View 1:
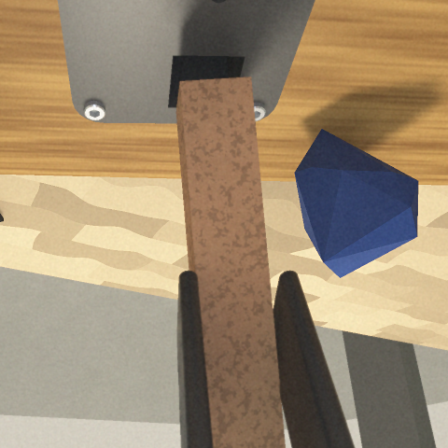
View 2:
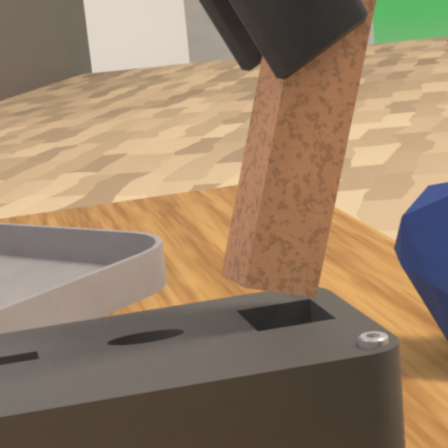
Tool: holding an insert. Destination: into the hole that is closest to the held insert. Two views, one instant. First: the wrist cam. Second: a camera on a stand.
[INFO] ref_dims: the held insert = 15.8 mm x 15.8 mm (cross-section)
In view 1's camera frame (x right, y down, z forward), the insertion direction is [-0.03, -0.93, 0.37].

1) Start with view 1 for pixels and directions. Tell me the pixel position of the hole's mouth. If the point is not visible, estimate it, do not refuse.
(204, 83)
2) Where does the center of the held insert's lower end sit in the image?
(211, 95)
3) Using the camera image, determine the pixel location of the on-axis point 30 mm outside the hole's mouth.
(213, 187)
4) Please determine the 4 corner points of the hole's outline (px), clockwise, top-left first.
(172, 55), (245, 56), (232, 108), (167, 107)
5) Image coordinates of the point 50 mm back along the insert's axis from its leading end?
(229, 307)
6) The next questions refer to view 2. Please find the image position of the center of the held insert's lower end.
(267, 286)
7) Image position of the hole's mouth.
(284, 314)
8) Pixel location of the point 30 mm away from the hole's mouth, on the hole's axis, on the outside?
(273, 175)
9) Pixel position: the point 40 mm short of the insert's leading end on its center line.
(304, 96)
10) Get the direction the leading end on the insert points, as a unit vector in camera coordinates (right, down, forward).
[-0.16, 0.97, 0.16]
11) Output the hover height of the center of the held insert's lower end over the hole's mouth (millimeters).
7 mm
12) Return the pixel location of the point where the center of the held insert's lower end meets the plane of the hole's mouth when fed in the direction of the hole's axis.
(270, 315)
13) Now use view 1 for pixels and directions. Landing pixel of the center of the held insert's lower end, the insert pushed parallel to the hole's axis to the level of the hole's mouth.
(209, 74)
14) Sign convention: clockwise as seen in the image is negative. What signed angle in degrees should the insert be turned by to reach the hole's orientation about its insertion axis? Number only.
-2.6
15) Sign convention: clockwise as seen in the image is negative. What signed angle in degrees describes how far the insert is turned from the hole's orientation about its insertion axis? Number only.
2.6
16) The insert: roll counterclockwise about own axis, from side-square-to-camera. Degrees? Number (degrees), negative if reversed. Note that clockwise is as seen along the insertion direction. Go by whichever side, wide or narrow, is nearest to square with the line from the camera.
-9.2
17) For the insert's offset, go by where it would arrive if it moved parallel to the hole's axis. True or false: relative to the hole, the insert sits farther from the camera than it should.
False
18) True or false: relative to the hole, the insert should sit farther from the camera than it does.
True
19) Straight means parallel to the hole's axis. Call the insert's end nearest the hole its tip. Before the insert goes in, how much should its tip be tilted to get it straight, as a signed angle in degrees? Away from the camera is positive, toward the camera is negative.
+17.6°
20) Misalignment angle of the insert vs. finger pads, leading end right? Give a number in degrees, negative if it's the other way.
-4.4
